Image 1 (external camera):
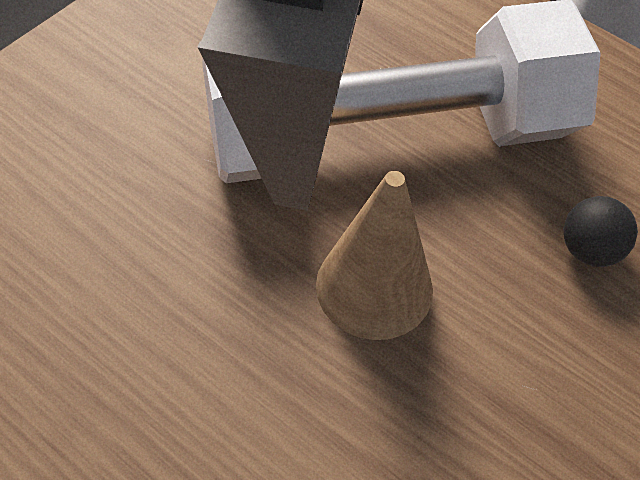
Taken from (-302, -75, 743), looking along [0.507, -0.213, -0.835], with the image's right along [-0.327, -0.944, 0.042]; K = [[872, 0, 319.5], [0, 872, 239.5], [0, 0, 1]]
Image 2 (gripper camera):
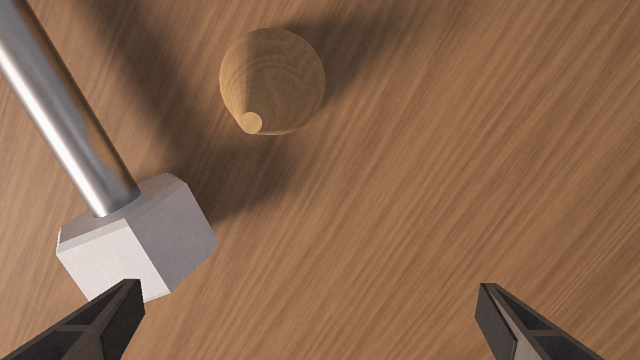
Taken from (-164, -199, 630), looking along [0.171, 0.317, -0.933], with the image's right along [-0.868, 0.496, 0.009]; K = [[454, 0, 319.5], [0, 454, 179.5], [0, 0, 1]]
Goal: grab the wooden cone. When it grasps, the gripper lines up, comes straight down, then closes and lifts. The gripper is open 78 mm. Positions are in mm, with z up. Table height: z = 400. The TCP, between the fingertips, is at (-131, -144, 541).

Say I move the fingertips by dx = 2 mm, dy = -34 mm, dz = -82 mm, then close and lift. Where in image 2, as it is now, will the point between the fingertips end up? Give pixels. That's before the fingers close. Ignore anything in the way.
(262, 104)

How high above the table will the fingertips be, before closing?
59 mm

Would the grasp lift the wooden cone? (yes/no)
yes
